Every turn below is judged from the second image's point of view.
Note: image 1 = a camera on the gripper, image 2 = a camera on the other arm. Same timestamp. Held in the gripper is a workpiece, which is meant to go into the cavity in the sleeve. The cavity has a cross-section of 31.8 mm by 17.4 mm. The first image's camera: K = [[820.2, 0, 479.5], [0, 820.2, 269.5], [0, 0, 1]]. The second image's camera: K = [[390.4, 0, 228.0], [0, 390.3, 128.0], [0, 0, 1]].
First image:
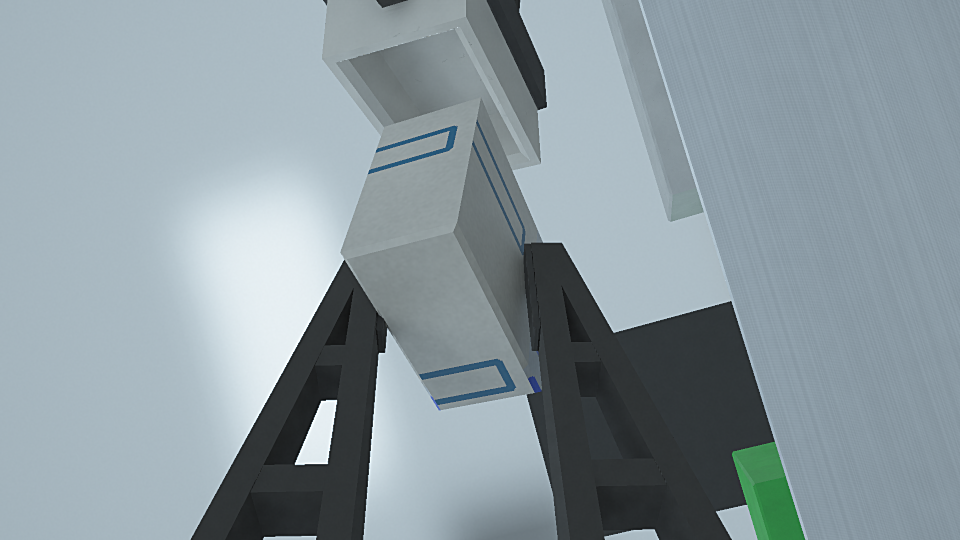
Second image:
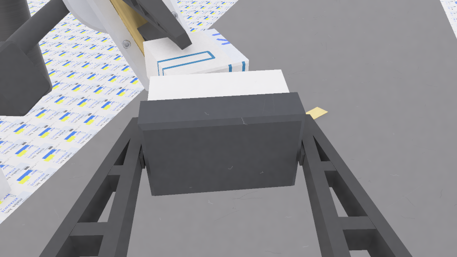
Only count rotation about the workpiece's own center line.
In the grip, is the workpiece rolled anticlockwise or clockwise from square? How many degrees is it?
Clockwise, 22 degrees
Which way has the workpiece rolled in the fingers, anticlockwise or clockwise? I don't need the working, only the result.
Clockwise
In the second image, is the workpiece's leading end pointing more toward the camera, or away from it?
Toward
